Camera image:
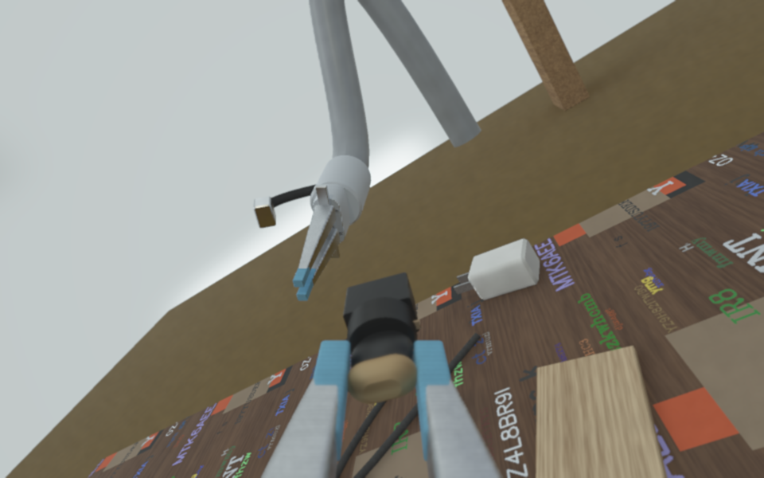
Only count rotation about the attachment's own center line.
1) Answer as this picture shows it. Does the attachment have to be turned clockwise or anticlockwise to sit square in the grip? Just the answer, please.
clockwise

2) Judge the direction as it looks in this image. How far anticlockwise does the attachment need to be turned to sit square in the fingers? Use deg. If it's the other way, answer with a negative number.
-16

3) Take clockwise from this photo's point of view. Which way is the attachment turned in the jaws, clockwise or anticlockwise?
anticlockwise

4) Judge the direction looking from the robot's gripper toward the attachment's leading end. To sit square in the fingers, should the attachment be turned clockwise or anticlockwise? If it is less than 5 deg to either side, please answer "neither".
clockwise
